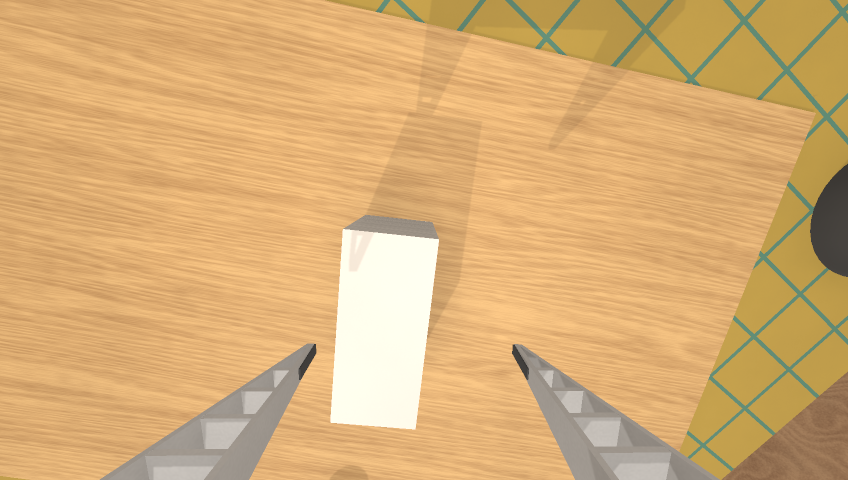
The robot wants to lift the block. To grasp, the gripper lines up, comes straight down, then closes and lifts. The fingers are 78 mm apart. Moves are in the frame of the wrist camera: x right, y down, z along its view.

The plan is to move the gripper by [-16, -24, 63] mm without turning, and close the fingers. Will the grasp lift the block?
Yes.

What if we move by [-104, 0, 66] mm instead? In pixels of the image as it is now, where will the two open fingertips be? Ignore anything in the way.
[184, 310] and [313, 310]

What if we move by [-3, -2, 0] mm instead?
[309, 343] and [505, 343]

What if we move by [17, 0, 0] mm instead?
[358, 348] and [553, 348]

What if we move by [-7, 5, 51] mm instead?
[336, 326] and [474, 326]
